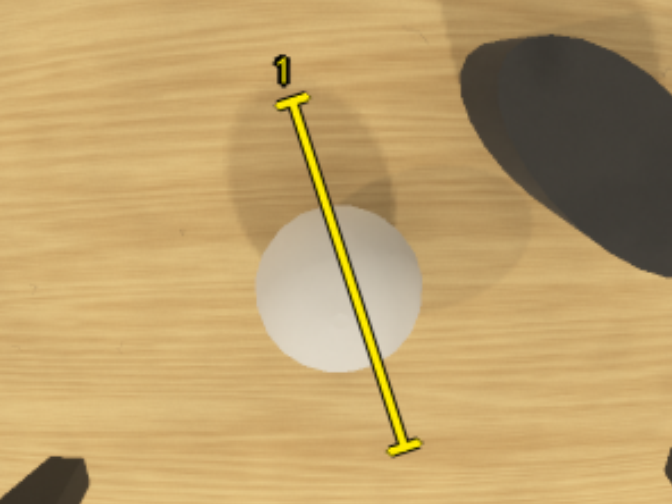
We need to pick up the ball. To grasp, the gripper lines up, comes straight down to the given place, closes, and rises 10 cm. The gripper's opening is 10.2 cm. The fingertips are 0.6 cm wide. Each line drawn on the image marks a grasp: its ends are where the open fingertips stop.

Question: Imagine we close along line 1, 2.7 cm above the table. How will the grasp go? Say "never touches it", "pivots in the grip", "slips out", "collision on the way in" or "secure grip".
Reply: secure grip
